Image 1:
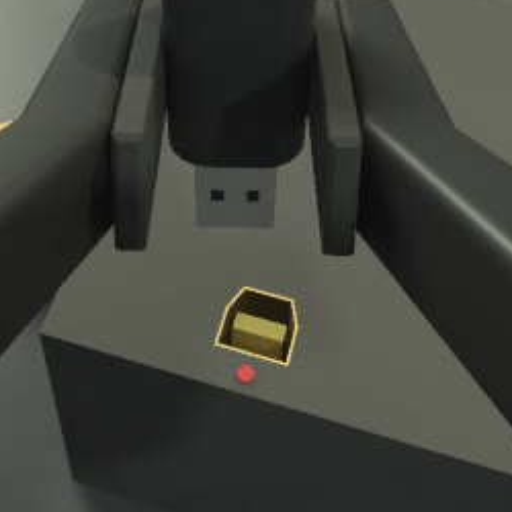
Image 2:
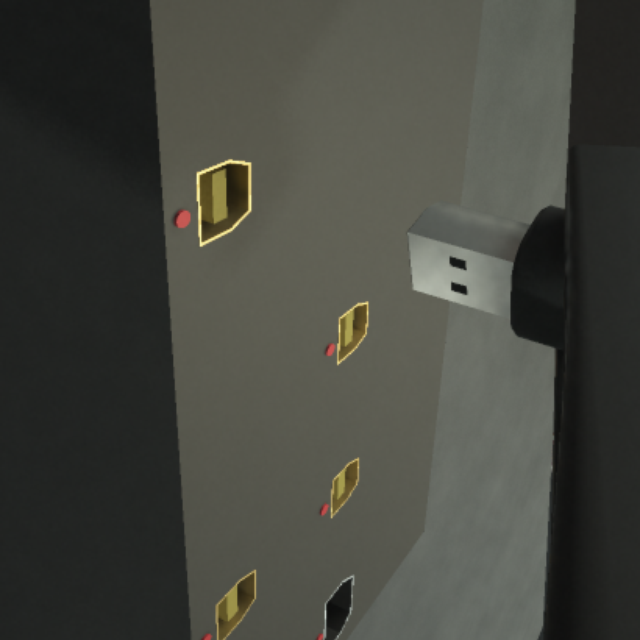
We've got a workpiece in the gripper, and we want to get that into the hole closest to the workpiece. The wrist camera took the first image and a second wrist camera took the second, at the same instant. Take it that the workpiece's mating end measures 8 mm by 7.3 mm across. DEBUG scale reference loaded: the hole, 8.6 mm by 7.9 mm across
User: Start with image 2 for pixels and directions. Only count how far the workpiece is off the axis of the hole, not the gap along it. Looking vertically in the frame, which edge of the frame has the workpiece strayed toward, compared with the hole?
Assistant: The top edge
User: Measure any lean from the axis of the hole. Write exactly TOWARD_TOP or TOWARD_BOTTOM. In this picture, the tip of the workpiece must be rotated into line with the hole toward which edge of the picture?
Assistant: TOWARD_TOP
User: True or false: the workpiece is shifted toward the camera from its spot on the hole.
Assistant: True
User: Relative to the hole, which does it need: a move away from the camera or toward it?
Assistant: away
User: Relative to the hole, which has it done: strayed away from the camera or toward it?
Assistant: toward
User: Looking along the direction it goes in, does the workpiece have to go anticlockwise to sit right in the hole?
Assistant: No
